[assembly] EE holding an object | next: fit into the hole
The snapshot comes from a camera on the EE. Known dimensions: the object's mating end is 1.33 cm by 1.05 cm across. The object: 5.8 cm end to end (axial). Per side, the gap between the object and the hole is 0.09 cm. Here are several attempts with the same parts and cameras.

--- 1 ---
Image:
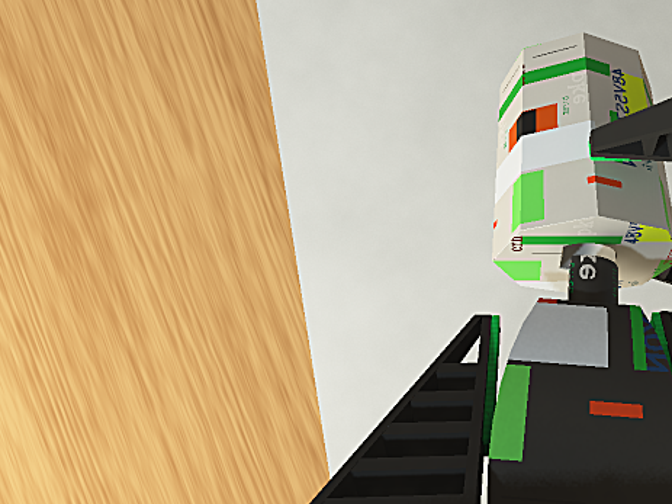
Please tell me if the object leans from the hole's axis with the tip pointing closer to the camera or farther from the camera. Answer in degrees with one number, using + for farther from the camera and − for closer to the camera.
-2
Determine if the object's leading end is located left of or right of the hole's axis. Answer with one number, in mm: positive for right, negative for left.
+1
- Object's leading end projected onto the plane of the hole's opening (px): [586, 244]
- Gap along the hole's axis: 5 mm

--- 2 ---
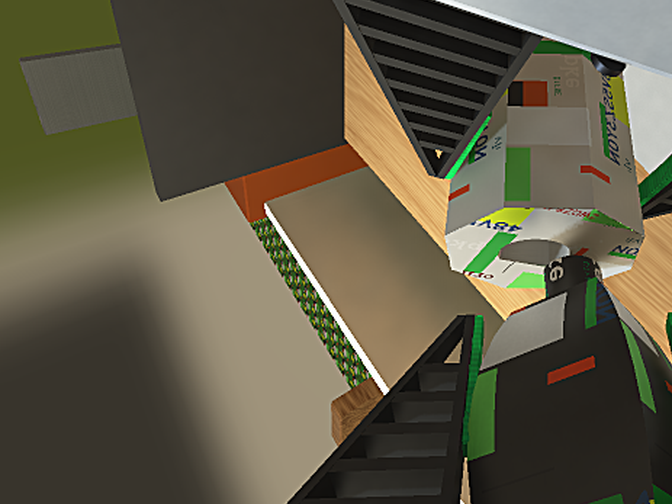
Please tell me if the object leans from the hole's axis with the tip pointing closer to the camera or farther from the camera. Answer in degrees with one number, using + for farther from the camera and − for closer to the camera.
+13
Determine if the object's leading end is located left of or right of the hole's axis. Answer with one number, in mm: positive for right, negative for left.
+8
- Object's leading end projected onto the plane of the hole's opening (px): [570, 261]
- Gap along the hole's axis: 3 mm

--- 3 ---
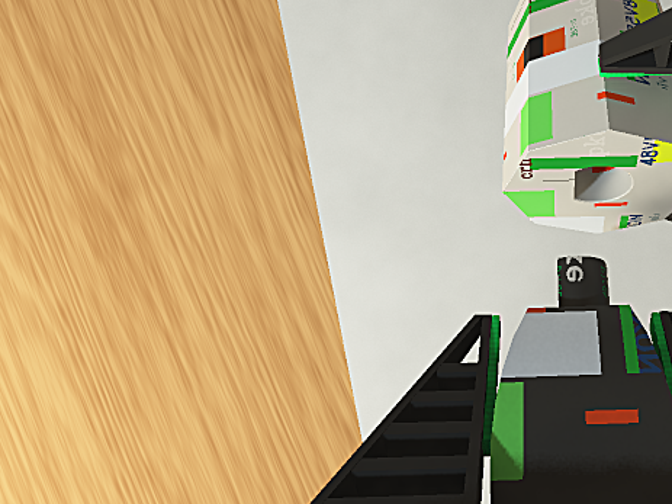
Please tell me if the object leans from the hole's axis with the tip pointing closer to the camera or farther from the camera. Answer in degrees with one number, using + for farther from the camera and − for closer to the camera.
-8
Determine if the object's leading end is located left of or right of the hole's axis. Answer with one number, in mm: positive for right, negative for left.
-6
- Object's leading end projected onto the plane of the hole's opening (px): [572, 205]
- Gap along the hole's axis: 14 mm

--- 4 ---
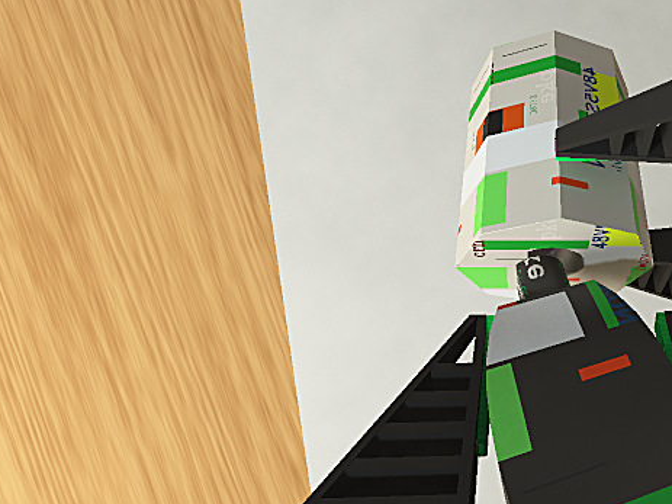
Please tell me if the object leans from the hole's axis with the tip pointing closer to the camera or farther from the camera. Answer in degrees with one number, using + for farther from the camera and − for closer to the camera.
+8
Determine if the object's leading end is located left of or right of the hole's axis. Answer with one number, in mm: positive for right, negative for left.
-4
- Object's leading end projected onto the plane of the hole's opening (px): [533, 264]
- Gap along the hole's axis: 2 mm

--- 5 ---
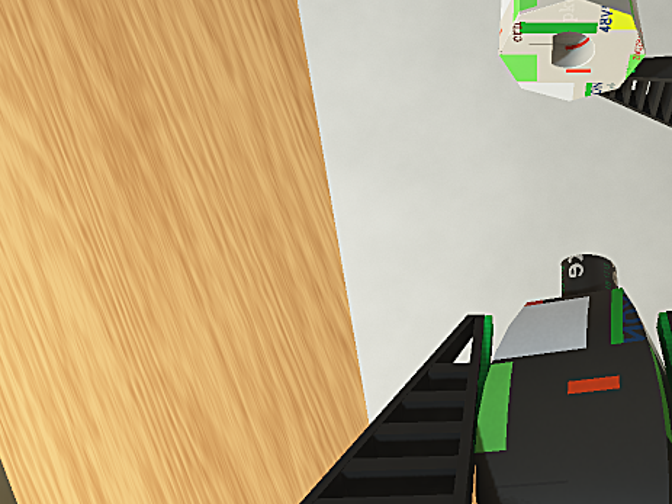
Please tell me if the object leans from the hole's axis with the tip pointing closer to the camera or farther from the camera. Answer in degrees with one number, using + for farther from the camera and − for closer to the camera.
+6
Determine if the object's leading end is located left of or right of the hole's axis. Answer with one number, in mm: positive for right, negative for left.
+1
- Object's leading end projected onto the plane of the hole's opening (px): [571, 46]
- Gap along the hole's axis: 68 mm

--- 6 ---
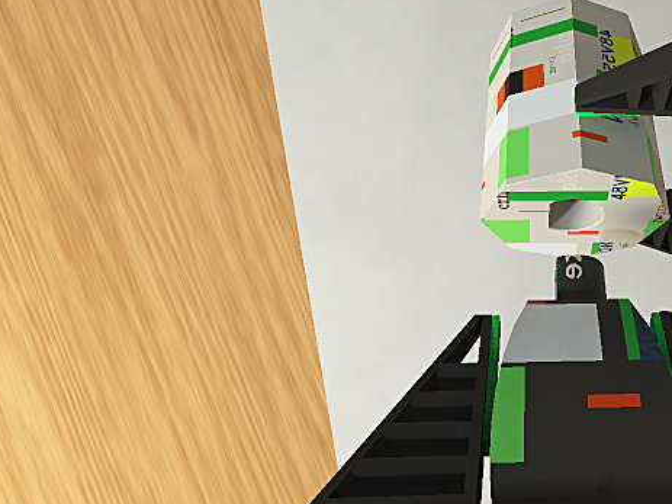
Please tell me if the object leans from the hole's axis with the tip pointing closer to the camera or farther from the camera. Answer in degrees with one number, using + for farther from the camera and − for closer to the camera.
0
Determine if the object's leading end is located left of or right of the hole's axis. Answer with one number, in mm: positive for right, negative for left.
0
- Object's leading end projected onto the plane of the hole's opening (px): [570, 216]
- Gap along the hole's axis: 12 mm
